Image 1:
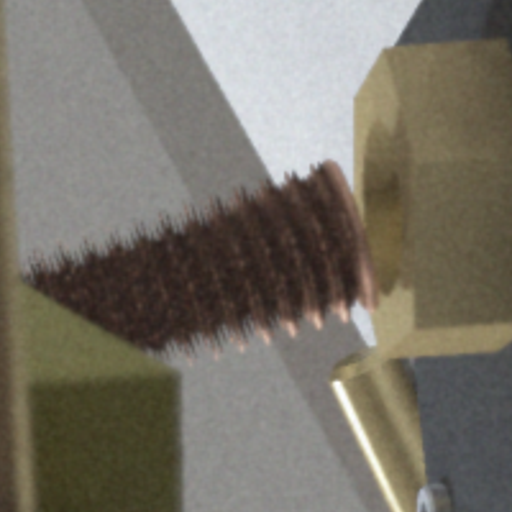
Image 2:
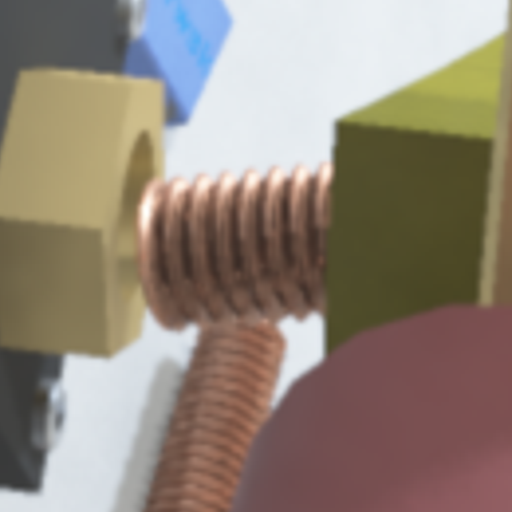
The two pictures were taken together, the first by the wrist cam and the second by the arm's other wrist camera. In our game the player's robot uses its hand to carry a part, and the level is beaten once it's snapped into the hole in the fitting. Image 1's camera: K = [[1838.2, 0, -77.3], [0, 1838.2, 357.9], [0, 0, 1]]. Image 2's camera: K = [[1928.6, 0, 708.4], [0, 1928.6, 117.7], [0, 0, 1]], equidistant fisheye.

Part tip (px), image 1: (355, 233)
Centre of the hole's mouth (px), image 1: (381, 207)
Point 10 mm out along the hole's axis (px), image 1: (247, 217)
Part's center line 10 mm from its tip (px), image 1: (221, 273)
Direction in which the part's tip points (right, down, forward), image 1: [0.95, -0.29, -0.12]
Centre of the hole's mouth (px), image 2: (136, 215)
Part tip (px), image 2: (159, 256)
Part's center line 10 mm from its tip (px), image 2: (285, 244)
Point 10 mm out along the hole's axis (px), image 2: (261, 229)
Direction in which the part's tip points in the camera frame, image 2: [-0.99, 0.10, 0.03]
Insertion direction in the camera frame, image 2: [-0.99, -0.10, -0.09]
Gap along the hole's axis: 3.0 mm
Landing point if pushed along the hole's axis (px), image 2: (121, 251)
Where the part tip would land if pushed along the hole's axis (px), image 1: (397, 230)
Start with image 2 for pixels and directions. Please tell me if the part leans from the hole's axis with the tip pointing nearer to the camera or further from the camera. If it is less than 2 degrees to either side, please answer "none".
Further
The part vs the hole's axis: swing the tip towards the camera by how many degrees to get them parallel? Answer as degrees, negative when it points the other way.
8.2
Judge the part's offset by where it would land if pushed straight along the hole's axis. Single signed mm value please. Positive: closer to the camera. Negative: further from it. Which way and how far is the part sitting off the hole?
4.4
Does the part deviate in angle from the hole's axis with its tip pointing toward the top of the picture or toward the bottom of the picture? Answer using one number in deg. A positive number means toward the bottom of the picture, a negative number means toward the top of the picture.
10.9
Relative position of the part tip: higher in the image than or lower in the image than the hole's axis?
Lower
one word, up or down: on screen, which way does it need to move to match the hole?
up
